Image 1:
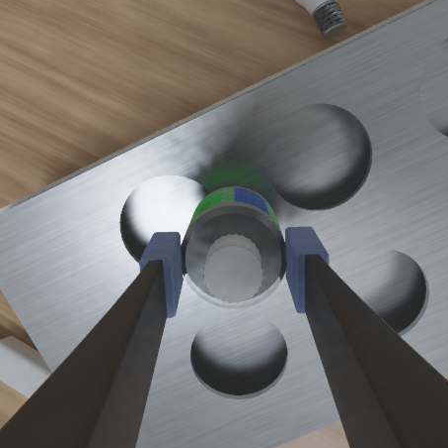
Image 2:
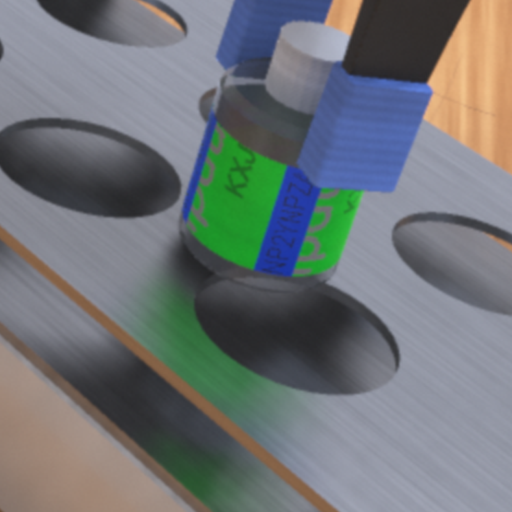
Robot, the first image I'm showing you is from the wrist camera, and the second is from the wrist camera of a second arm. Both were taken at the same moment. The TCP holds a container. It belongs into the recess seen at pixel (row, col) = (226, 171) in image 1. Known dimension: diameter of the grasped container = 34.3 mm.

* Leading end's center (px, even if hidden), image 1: (233, 227)
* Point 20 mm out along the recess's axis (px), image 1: (165, 243)
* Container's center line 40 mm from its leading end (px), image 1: (233, 263)
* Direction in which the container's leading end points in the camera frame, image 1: [0.03, -0.17, 0.98]
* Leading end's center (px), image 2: (255, 249)
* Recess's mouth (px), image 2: (297, 327)
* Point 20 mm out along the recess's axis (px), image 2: (328, 242)
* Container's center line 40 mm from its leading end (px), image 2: (309, 83)
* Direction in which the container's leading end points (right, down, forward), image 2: [-0.27, 0.87, 0.40]
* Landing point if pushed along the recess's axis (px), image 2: (253, 256)
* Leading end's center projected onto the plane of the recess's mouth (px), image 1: (233, 226)
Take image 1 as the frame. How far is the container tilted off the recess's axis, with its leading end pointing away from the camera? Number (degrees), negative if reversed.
1
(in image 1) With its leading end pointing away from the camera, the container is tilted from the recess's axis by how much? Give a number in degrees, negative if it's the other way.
1
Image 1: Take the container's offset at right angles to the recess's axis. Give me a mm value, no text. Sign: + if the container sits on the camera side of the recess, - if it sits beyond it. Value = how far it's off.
4
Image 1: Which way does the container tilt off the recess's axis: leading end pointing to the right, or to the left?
Right
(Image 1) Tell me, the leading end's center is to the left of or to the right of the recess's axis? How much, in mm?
Right, 25 mm
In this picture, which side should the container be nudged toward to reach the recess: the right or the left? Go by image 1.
It should be nudged toward the left.
